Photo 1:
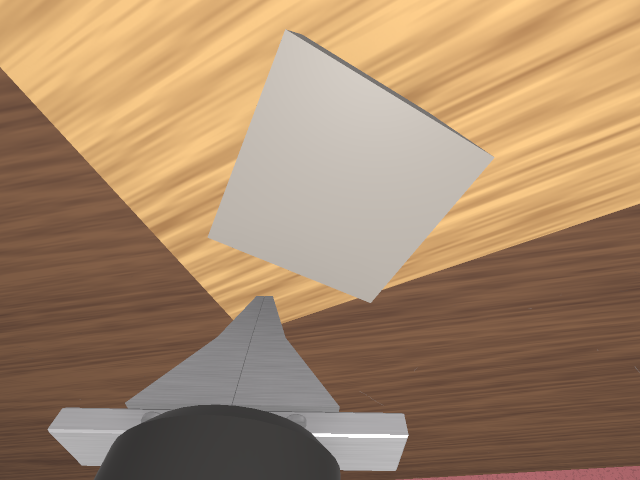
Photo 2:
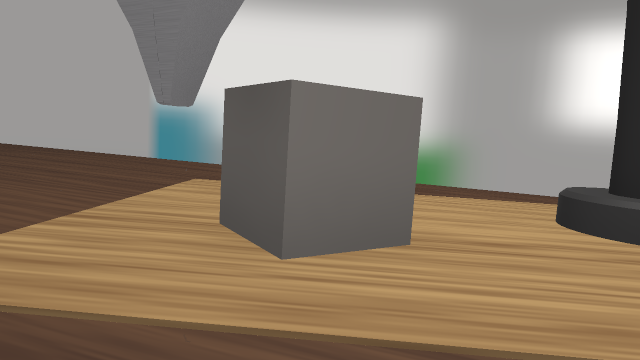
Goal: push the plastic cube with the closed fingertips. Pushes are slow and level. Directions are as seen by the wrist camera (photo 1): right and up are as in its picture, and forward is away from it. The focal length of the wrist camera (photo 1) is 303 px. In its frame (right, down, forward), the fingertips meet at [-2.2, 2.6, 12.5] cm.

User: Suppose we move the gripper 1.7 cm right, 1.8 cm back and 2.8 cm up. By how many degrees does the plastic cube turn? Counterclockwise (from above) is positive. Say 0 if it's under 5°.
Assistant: 0
